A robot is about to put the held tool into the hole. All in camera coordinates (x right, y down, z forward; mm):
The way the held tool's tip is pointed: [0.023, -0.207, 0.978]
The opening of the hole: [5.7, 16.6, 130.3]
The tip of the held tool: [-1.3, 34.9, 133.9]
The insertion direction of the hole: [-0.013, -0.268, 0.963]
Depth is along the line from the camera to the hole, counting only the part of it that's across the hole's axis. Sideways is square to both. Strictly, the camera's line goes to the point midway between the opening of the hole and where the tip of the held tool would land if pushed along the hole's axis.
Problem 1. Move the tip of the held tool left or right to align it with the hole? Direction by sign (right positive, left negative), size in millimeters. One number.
8
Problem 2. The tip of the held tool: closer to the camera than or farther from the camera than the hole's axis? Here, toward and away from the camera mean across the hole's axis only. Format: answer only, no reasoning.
Farther
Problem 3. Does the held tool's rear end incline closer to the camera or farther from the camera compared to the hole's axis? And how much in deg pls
4° closer
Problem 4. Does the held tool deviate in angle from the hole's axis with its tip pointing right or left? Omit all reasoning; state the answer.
Right
